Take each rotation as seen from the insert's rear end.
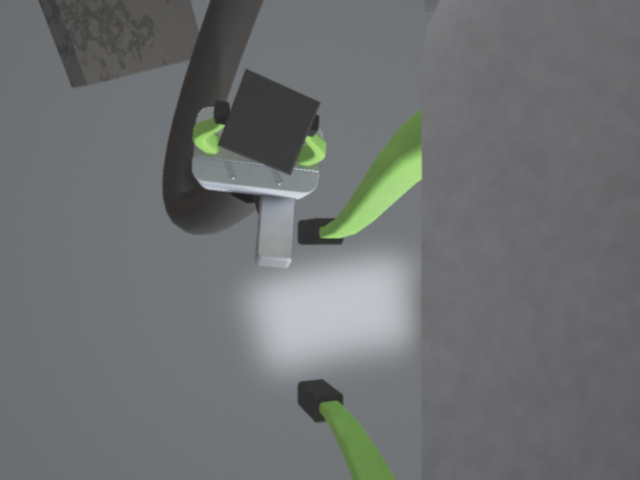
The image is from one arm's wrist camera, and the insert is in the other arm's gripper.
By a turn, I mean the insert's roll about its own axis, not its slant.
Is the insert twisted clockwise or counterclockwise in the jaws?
Counterclockwise
